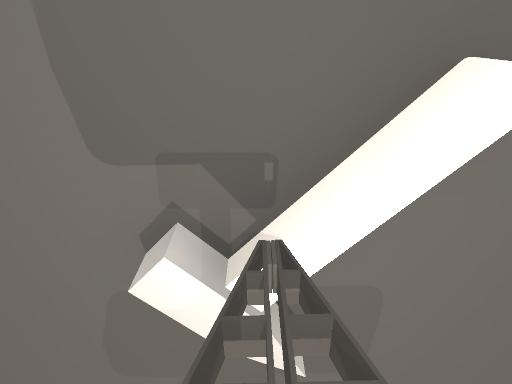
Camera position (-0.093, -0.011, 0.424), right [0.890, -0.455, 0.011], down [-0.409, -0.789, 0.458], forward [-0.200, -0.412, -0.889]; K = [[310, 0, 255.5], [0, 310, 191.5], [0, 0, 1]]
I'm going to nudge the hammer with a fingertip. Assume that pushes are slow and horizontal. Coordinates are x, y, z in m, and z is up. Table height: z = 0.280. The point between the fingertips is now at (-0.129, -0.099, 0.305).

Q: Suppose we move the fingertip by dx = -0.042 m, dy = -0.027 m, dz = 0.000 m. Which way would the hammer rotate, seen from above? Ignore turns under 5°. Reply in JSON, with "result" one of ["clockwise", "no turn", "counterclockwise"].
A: {"result": "no turn"}
